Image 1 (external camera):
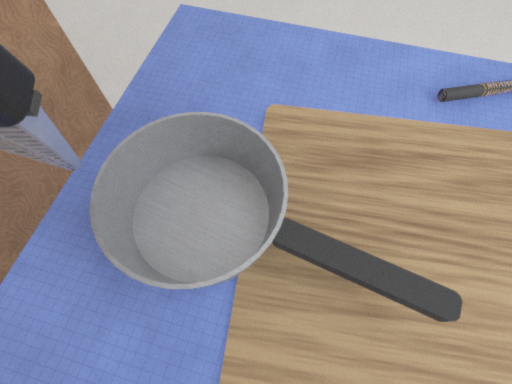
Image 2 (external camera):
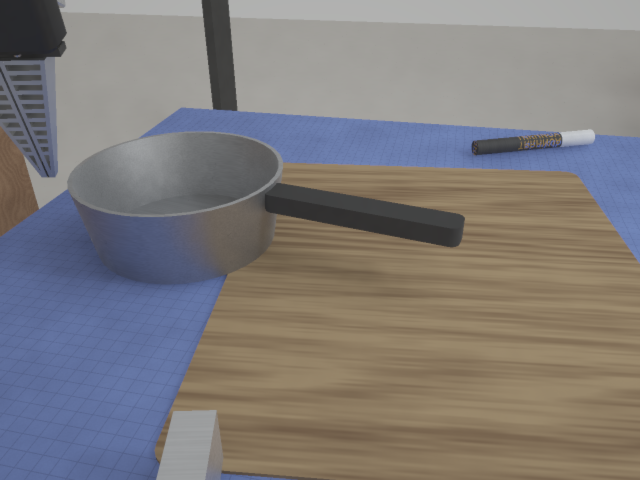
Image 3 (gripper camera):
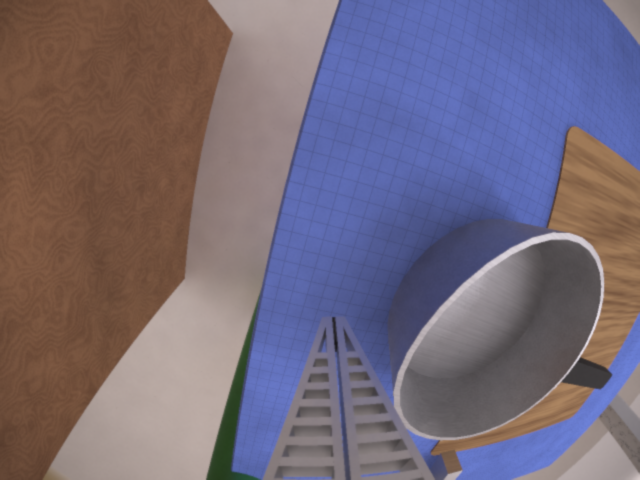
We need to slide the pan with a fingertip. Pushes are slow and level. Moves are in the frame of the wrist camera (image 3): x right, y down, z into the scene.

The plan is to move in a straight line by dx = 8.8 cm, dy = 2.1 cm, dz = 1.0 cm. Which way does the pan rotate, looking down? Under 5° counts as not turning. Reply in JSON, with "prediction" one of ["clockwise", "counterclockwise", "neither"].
{"prediction": "neither"}

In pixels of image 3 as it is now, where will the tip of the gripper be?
[476, 342]

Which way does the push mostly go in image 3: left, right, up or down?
right
